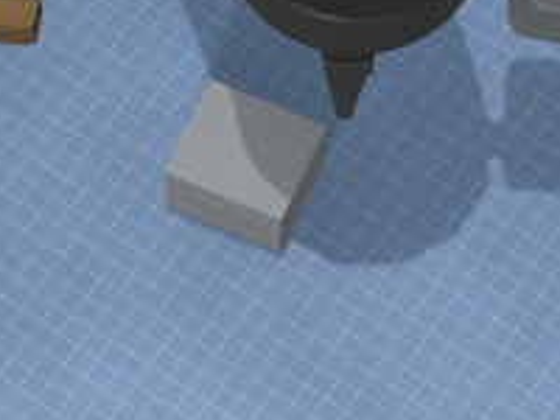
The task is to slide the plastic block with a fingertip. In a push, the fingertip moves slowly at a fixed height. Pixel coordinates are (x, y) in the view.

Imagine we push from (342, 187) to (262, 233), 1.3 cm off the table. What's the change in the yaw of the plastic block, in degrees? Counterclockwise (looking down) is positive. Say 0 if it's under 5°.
-24
